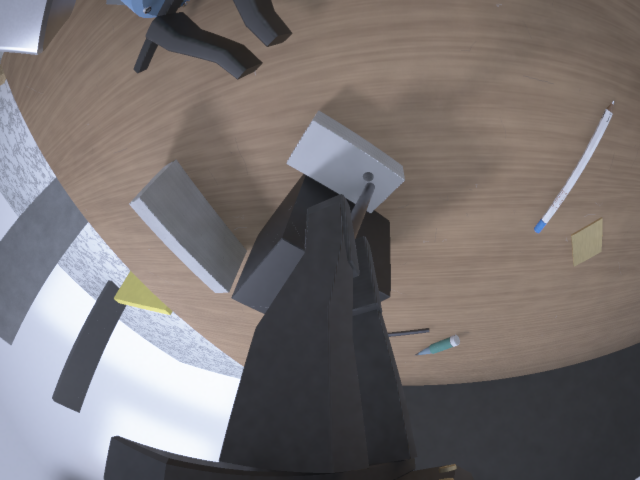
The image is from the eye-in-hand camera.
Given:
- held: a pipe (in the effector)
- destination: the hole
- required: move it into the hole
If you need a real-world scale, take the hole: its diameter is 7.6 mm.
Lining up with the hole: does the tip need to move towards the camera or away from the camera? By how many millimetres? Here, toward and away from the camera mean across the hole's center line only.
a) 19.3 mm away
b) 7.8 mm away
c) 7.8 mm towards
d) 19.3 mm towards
c

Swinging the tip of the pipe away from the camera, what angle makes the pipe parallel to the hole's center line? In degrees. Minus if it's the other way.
-17

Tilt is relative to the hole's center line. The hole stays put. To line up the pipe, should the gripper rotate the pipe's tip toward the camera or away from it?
Rotate the tip 17° toward the camera.

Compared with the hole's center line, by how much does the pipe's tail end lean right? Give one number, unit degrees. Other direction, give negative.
-7

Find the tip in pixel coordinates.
[370, 187]

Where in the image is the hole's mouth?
[368, 176]

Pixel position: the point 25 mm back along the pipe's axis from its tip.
[364, 199]

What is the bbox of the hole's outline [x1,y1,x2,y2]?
[362, 171, 373, 181]

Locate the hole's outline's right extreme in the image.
[373, 177]

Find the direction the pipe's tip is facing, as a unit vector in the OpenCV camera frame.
[0.30, -0.48, 0.82]

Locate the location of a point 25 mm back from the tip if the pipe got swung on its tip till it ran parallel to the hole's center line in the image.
[369, 210]

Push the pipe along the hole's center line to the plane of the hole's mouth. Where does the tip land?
[370, 186]
